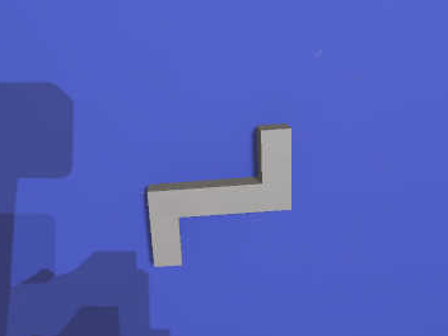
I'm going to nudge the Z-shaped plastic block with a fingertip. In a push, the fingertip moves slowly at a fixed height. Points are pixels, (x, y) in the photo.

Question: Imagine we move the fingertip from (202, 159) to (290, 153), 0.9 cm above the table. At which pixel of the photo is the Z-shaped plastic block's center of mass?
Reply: (218, 196)

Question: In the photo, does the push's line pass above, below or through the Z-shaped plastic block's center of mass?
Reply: Above it

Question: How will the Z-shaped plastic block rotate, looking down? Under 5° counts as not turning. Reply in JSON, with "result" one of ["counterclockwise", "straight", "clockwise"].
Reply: {"result": "clockwise"}
